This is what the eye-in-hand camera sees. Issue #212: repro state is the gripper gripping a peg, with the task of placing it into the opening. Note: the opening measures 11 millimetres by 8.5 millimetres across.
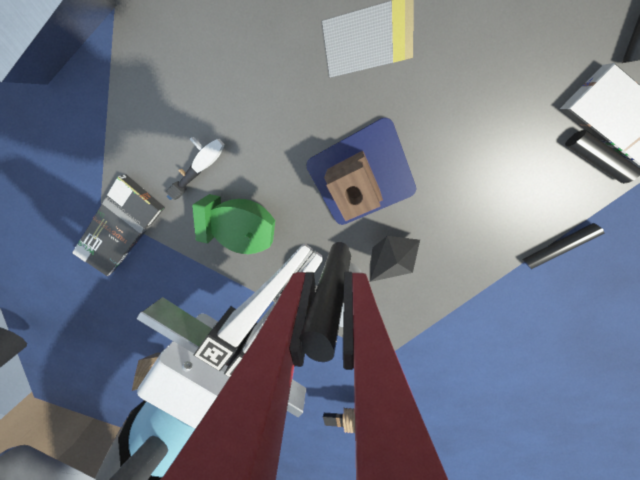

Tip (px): (340, 252)
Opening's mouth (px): (353, 195)
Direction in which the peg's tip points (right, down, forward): [0.20, -0.43, 0.88]
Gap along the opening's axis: 0.0476 m
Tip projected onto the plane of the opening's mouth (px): (345, 206)
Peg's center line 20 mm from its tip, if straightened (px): (337, 288)
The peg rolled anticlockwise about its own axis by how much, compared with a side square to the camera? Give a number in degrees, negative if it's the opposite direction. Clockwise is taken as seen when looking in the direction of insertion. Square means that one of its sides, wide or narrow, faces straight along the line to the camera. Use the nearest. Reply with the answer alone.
+33
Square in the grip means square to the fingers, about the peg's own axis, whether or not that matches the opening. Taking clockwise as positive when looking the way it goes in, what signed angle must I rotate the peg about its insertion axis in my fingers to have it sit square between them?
19°
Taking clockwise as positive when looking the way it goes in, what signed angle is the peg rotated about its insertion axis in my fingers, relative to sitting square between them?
-19°
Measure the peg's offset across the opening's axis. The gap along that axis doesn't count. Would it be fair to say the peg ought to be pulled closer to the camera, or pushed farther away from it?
pulled
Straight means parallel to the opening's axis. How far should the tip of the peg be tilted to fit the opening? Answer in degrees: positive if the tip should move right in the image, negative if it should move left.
-4°
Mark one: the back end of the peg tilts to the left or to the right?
left
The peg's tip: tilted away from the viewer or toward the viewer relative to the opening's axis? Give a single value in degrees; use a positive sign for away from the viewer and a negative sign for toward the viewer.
+4
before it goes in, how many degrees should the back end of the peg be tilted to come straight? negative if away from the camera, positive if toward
-4°
